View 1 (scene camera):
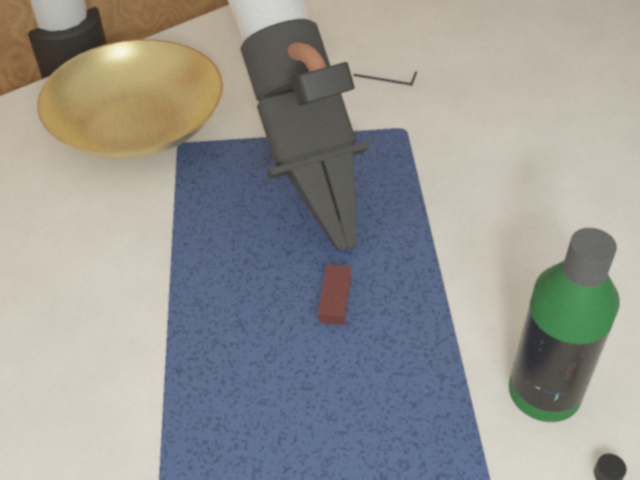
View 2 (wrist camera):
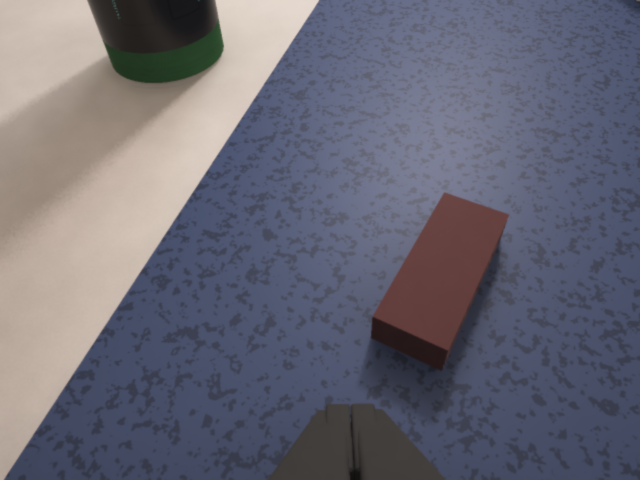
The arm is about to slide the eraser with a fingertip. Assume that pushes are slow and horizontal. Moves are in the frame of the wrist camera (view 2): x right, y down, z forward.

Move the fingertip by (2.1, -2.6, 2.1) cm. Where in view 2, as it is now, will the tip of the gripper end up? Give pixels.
(418, 305)

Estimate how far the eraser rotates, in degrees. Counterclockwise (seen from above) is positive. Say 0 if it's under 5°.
0
